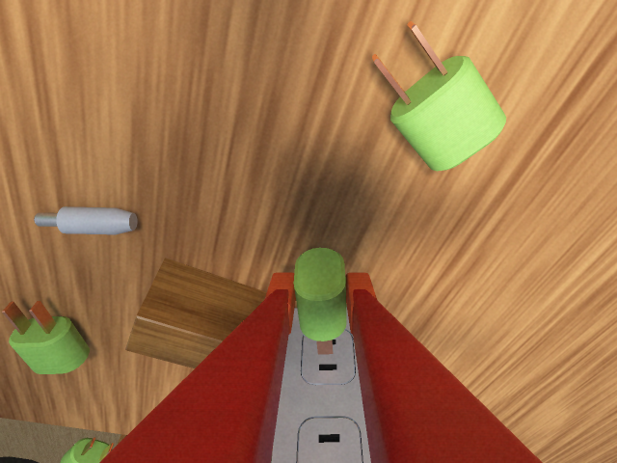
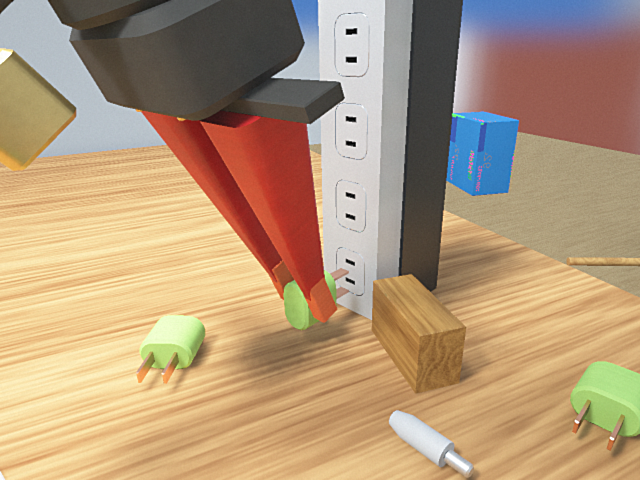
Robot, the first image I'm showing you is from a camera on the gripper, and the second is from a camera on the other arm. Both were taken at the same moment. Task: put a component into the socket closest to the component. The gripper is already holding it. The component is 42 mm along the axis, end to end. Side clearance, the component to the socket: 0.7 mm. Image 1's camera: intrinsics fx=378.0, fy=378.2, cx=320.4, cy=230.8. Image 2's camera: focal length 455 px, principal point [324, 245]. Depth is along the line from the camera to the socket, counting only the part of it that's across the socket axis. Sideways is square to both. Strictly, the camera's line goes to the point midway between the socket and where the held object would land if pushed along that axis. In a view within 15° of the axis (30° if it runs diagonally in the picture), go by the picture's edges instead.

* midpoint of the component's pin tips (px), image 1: [325, 340]
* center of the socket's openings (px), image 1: [327, 354]
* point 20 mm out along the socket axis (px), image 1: [327, 324]
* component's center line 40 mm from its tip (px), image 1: [319, 274]
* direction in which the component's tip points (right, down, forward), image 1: [0.06, 0.79, 0.61]
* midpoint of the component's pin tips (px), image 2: [345, 279]
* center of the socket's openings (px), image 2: [350, 271]
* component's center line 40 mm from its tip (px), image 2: [297, 306]
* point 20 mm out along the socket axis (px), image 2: [326, 283]
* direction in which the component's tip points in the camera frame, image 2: [0.68, -0.31, 0.66]
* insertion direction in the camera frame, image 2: [0.71, -0.30, 0.64]
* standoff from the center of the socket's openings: 5.3 mm
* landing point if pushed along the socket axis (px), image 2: [351, 276]
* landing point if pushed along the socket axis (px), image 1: [325, 348]

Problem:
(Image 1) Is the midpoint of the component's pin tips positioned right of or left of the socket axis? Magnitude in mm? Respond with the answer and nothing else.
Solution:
left, 0.9 mm

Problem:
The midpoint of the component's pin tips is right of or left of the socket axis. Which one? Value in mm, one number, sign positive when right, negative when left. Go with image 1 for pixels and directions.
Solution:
-0.9

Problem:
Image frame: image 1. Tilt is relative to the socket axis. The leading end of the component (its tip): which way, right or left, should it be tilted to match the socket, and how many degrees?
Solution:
Left, 2.1°

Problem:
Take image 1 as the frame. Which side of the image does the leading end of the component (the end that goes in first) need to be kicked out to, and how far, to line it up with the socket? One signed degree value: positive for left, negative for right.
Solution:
2.1°

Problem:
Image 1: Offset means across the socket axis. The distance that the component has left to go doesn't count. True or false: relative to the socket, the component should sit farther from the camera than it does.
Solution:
False

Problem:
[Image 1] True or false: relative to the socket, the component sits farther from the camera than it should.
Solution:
True

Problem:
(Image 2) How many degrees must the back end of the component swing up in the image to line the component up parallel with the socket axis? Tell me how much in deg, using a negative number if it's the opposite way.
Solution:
1.2

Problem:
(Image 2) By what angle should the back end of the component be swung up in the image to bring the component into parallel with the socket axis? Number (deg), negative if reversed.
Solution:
1.2
